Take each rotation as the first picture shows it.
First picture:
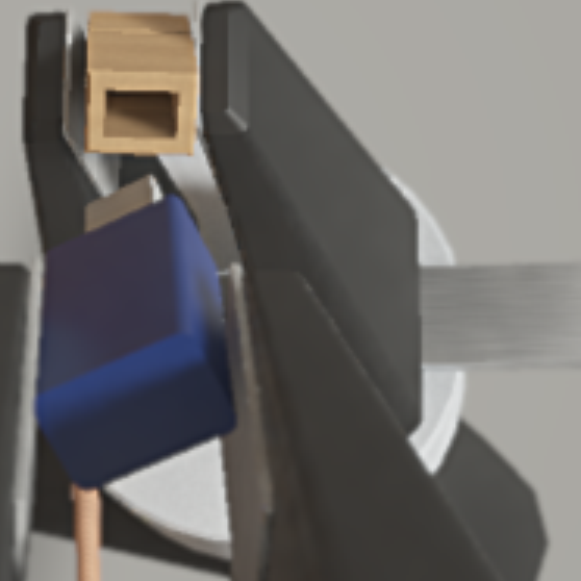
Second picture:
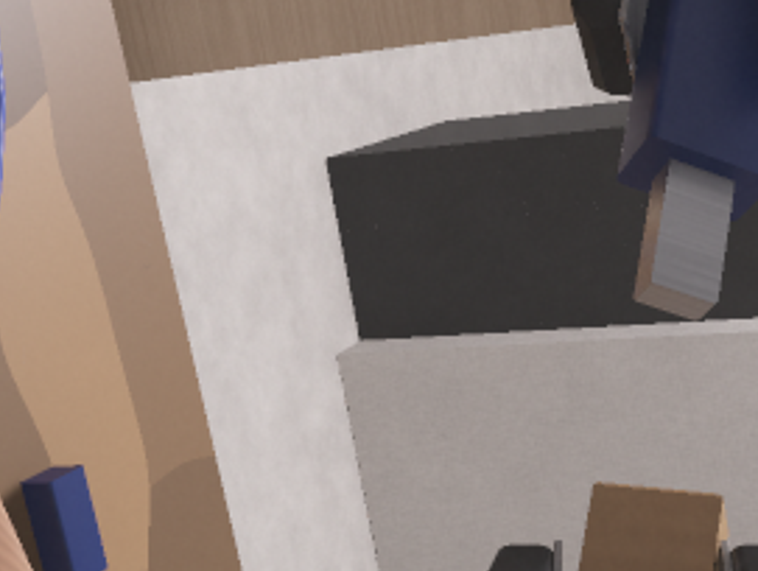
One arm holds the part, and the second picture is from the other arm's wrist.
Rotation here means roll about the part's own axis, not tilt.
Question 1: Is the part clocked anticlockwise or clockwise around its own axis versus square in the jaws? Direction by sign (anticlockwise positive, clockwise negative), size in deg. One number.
29
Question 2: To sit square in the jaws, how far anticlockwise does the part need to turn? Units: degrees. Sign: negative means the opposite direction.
-29
